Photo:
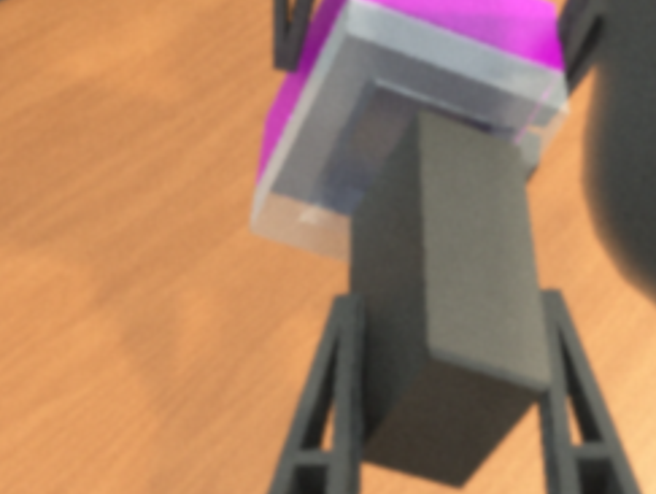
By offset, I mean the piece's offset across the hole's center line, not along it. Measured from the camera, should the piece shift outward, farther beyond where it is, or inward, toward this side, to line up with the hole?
Outward
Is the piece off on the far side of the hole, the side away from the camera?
No
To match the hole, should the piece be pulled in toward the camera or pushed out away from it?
Pushed out
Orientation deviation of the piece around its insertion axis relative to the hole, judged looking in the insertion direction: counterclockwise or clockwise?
clockwise
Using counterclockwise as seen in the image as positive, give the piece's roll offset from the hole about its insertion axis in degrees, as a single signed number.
-3
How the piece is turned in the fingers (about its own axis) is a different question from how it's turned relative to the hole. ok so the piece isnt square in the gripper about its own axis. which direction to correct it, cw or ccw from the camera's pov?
ccw
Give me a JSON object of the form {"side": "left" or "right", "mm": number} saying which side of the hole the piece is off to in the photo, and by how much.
{"side": "right", "mm": 3.6}
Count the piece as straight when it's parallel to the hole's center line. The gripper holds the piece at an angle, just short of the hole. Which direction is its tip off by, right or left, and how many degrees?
Left, 2 degrees
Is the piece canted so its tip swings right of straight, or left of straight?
Left
